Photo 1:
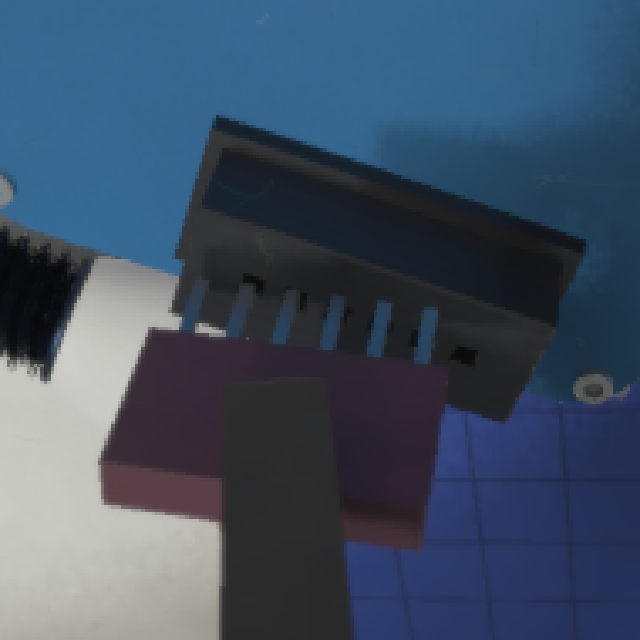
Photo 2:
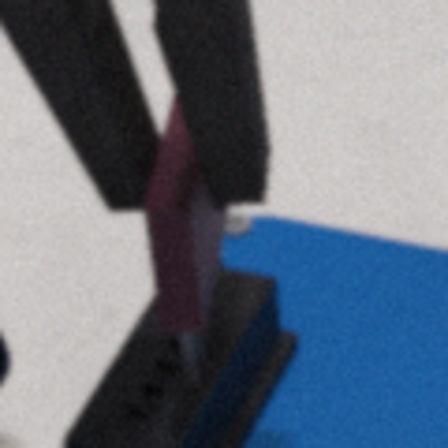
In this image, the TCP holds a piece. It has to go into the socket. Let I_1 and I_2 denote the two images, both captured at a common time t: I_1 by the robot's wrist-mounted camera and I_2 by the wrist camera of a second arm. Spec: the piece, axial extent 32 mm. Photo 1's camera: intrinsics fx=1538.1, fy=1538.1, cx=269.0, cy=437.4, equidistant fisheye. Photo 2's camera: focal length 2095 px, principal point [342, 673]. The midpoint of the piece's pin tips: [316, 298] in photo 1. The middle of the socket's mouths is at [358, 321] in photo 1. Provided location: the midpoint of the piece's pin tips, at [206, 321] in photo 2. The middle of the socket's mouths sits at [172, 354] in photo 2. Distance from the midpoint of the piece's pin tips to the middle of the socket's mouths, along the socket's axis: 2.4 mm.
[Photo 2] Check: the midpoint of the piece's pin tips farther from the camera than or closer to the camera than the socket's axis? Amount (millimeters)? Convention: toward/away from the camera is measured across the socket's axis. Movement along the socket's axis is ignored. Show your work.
Photo 2: leading end at [206, 321], socket at [172, 354]
Photo 1: leading end at [316, 298], socket at [358, 321]
Let g be the gap along the axis, d the offset away from photo 2's camera, and s the offset to the right in photo 2
s ≈ 5.5 mm
In photo 2 it looks 4.0 mm out along the axis: 0.75 g + 0.66 d - 0.01 s = 4.0
In photo 1 it looks -5.1 mm across the axis (right is positive): -0.94 d - 0.35 s = -5.1
Solving: g = 2.4 mm, d = 3.4 mm
=> 3.4 mm farther
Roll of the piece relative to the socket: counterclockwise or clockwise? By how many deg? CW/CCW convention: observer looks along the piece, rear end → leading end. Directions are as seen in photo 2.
14 degrees counterclockwise
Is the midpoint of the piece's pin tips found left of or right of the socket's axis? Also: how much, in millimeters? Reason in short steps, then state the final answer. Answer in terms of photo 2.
Leading end at [206, 321], socket at [172, 354]
Gap along the axis ≈ 2.4 mm
Pushed straight in, it lands at [207, 334]
Its miss has a component of 37.7 px right
Scale that way ≈ 6.89 px/mm
Offset = 37.7 / 6.89 = 5.5 mm
=> 5.5 mm right
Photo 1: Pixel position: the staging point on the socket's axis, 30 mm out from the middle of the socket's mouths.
[313, 513]
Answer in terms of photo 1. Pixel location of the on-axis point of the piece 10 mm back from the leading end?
[300, 357]
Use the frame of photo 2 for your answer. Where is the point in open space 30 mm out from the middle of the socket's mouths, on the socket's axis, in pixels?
[148, 185]
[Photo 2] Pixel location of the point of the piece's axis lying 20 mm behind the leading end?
[192, 210]
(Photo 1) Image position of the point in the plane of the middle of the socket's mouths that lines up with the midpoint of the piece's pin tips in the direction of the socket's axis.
[319, 285]
